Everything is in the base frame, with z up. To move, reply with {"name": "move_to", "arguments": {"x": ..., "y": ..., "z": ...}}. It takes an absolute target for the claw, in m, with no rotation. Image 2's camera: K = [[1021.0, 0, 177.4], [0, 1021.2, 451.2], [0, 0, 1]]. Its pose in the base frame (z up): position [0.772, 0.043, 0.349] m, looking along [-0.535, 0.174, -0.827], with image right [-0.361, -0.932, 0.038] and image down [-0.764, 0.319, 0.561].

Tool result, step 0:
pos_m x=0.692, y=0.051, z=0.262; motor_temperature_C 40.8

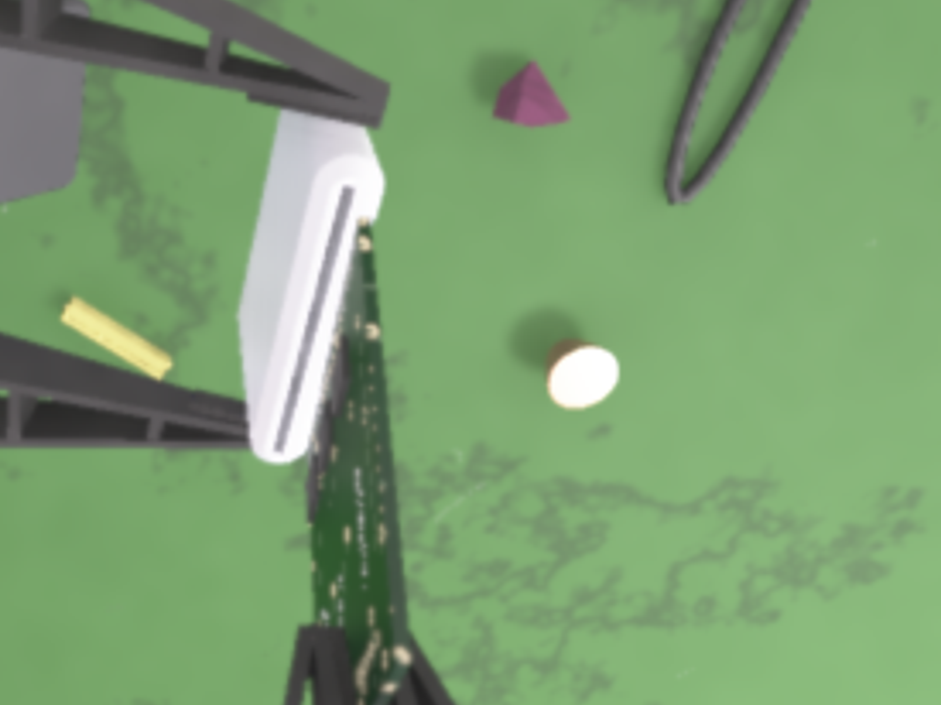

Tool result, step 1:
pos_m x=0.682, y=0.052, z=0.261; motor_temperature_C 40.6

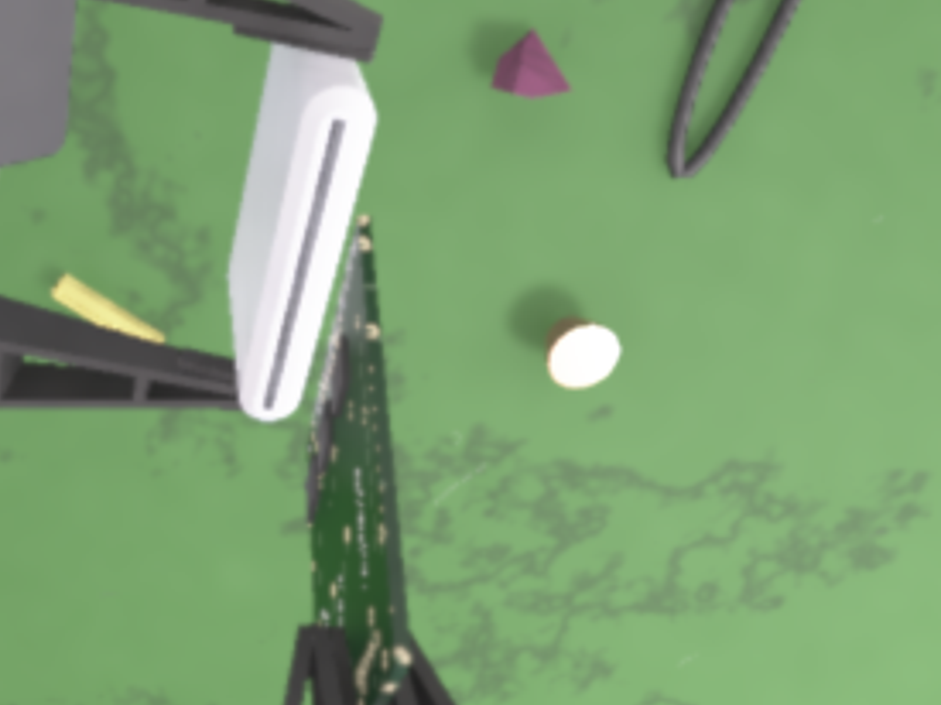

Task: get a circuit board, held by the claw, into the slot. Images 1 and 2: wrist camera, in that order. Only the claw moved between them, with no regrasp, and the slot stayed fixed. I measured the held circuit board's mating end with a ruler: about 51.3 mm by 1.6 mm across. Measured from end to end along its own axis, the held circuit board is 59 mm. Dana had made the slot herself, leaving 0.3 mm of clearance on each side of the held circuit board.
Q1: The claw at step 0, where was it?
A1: x=0.692, y=0.051, z=0.262
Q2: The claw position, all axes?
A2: x=0.682, y=0.052, z=0.261
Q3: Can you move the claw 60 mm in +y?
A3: {"name": "move_to", "arguments": {"x": 0.682, "y": 0.112, "z": 0.261}}
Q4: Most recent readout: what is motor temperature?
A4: 40.6 C
